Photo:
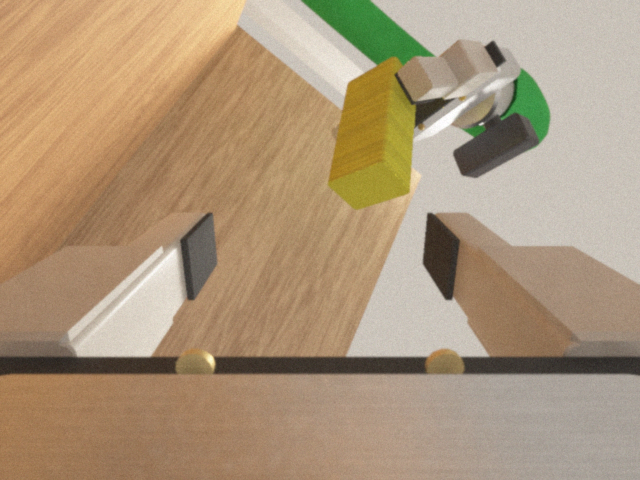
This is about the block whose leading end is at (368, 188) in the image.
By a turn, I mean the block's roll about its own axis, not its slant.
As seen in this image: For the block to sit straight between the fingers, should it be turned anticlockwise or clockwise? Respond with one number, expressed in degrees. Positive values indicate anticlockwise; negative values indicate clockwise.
12
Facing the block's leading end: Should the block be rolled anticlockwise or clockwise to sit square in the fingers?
anticlockwise
